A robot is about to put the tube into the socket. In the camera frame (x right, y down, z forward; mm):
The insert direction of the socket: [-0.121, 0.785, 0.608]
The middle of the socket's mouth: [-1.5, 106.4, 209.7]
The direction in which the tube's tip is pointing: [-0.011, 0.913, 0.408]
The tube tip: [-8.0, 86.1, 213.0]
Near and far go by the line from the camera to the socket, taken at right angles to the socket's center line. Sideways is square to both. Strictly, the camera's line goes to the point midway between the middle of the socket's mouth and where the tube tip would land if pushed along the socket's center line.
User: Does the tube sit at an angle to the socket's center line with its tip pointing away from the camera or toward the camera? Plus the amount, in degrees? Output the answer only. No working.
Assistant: Toward, 12°

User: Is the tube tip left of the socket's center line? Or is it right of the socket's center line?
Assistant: Left

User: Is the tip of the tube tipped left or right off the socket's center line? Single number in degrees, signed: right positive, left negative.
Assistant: +9

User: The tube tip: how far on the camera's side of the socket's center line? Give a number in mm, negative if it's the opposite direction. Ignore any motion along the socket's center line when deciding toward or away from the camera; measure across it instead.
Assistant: -13.3
